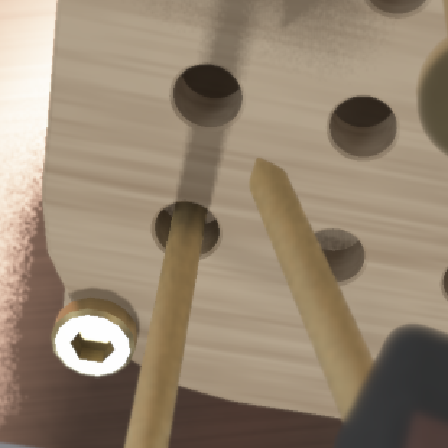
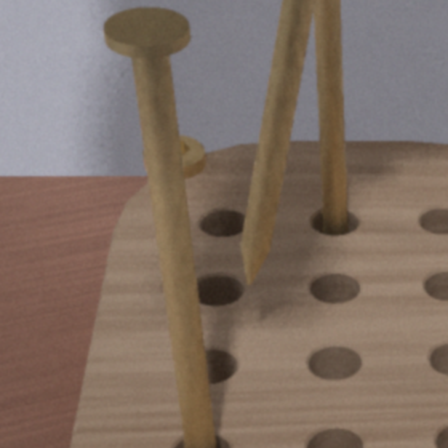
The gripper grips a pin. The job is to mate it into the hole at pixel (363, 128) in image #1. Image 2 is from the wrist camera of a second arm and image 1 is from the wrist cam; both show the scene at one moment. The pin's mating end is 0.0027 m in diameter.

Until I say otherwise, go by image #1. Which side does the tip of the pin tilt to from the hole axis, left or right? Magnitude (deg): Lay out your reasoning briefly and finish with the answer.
Tip at [258, 159]
30 mm back along its center line: [354, 381]
If it were straight, that would be at [227, 431]
The difference has a component of 124.9 px right
At about 19.07 px/mm, that's 124.9 / 19.07 = 6.5 mm
Its back end leans asin(6.5 / 30) = 13° that way, so its tip points left
So: left, 13 degrees
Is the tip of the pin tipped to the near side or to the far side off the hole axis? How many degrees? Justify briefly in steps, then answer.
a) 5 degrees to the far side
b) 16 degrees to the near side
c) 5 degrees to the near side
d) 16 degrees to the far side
If it were straight, the pin would be seen about 29° from end-on
It's seen about 24° from end-on
Its back end leans 29 - 24 = 5° to the near side, so its tip points to the far side
So: a
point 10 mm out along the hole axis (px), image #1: [364, 192]
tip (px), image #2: [249, 283]
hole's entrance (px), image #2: [335, 361]
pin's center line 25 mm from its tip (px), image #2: [291, 43]
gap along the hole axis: 9.6 mm
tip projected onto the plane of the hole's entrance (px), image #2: [255, 358]
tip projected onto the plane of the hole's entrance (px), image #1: [265, 99]
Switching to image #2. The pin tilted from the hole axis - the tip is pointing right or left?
left
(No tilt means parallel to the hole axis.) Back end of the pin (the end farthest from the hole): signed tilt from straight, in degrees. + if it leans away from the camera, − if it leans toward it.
7°
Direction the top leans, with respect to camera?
Away from the camera.
